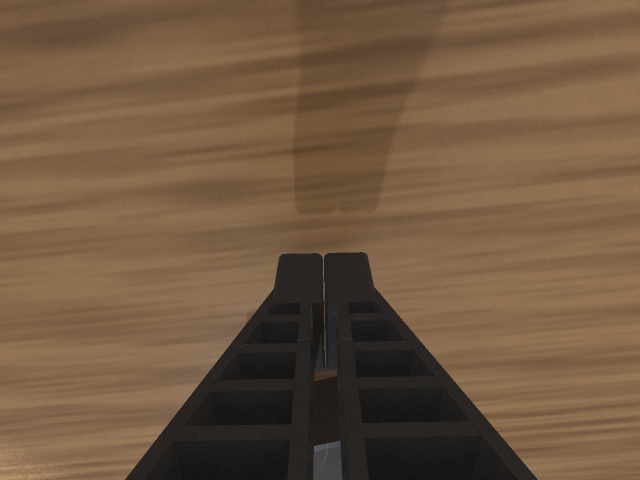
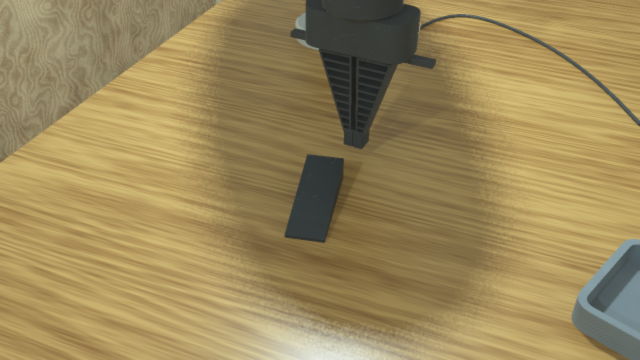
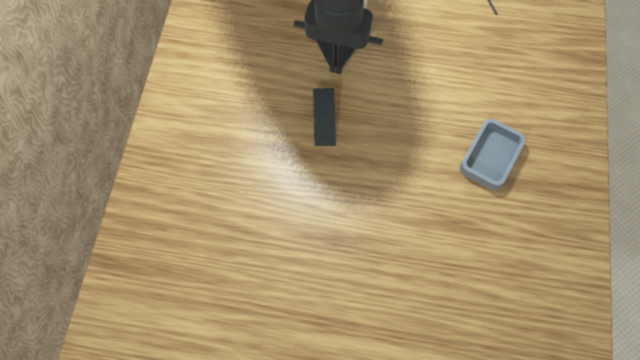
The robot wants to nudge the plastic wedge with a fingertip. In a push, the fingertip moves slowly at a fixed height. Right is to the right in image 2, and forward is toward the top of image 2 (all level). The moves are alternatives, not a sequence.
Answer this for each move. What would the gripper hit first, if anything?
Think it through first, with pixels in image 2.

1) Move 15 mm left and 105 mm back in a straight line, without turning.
Path of the gripper's tip: (356, 142) to (343, 212)
Height above the table: 14 mm to 14 mm
After 34 mm, a finger hits the plastic wedge at (343, 165).
Answer: The plastic wedge

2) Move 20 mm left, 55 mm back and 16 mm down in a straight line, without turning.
Path of the gripper's tip: (356, 142) to (335, 190)
Height above the table: 14 mm to -2 mm
After 34 mm, a finger hits the plastic wedge at (343, 173).
Answer: The plastic wedge

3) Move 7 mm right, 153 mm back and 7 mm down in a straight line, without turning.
Path of the gripper's tip: (356, 142) to (373, 258)
Height above the table: 14 mm to 7 mm
Nothing is in the way.
Answer: Nothing

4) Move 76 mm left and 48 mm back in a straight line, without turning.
Path of the gripper's tip: (356, 142) to (273, 171)
Height above the table: 14 mm to 14 mm
After 43 mm, a finger hits the plastic wedge at (323, 156).
Answer: The plastic wedge
